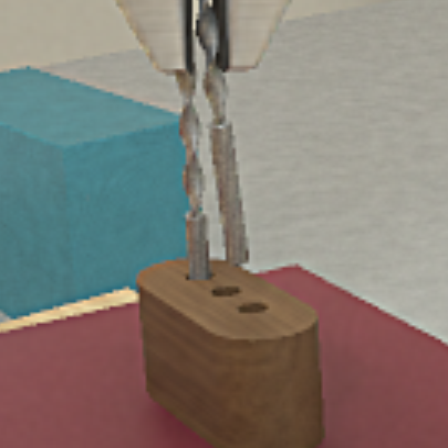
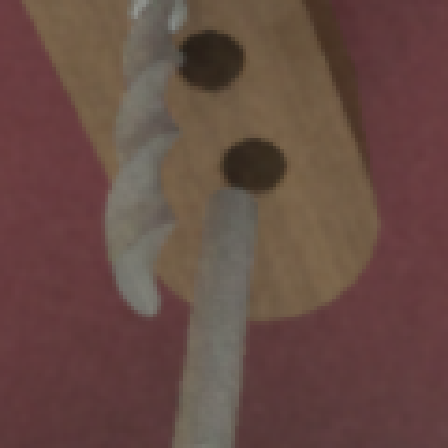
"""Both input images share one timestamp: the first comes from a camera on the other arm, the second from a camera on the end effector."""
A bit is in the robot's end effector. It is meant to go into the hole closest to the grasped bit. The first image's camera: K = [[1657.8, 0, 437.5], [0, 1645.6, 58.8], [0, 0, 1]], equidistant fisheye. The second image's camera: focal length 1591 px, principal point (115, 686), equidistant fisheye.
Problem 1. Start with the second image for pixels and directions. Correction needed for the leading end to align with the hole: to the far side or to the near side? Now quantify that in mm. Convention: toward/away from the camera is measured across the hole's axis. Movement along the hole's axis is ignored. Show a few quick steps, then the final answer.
The second image: leading end at (232, 204), hole at (254, 167)
The first image: leading end at (238, 261), hole at (252, 307)
Let g be the gap along the axis, d the offset away from the second image's camera, and s the offset to the right in the second image
s ≈ -1.8 mm
In the second image it looks 2.8 mm out along the axis: 0.51 g + 0.86 d + 0.01 s = 2.8
In the first image it looks 8.3 mm out along the axis: 0.93 g - 0.35 d + 0.05 s = 8.3
Solving: g = 8.4 mm, d = -1.7 mm
So: 1.7 mm to the far side
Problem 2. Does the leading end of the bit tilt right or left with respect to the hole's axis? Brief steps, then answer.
Leading end at (232, 204)
20 mm back along its center line: (210, 391)
If it were straight, that would be at (233, 359)
The difference has a component of 24.7 px left
At about 14.62 px/mm, that's 24.7 / 14.62 = 1.7 mm
Its rear end leans asin(1.7 / 20) = 5° that way, so its leading end points right
So: right
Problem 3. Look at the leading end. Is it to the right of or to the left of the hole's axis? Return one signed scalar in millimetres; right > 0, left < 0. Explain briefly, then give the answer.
Leading end at (232, 204), hole at (254, 167)
Gap along the axis ≈ 8.3 mm
Pushed straight in, it lands at (231, 151)
Its miss has a component of 22.2 px left
Scale that way ≈ 12.23 px/mm
Offset = 22.2 / 12.23 = 1.8 mm
So: -1.8
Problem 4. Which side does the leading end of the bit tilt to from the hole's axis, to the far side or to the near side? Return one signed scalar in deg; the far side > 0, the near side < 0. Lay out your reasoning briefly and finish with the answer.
If it were straight, the bit would be seen about 32° from end-on
It's seen about 41° from end-on
Its rear end leans 41 - 32 = 9° to the far side, so its leading end points to the near side
So: -9
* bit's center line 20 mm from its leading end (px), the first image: (224, 161)
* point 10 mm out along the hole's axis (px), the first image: (249, 254)
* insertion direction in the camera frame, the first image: [0.03, 0.98, 0.22]
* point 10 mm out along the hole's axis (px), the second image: (256, 232)
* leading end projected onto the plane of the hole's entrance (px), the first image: (241, 305)
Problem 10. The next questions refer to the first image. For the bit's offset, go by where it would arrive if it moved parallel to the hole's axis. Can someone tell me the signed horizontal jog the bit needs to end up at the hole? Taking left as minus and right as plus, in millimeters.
+2.0 mm
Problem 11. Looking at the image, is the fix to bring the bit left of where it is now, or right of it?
The fix is to bring it right.
